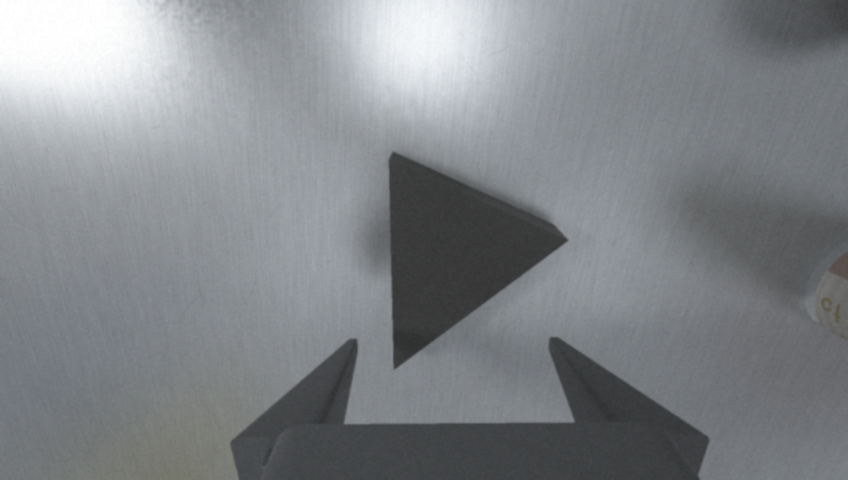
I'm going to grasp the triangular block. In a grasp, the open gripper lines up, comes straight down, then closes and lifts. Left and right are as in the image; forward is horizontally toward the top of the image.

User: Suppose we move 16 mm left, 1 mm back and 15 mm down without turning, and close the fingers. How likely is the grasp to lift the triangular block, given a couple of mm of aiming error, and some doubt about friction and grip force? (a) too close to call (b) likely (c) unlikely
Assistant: a
